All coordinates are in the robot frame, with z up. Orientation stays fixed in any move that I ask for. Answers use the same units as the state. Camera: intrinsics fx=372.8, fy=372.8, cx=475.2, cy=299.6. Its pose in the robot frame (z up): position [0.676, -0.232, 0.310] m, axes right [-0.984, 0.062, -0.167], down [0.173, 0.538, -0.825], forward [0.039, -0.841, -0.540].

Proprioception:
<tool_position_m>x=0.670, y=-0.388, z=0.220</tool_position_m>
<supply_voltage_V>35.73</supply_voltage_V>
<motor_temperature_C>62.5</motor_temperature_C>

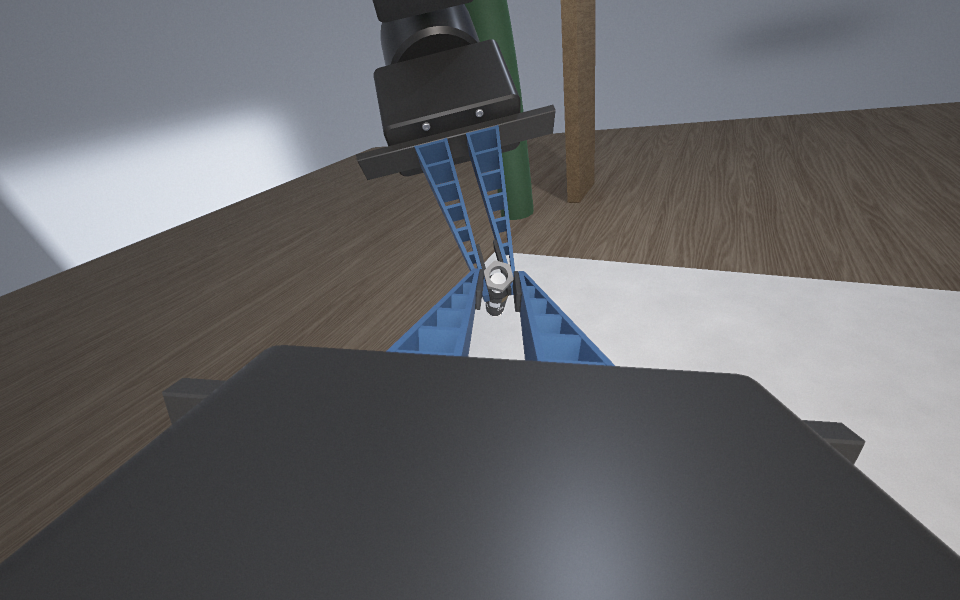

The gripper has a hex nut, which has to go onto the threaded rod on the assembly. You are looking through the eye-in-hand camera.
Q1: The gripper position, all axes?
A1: x=0.670, y=-0.388, z=0.220
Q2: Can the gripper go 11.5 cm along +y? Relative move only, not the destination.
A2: x=0.000, y=0.115, z=0.000
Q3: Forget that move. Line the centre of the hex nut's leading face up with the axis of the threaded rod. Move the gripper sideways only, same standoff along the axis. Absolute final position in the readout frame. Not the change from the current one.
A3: x=0.670, y=-0.388, z=0.220
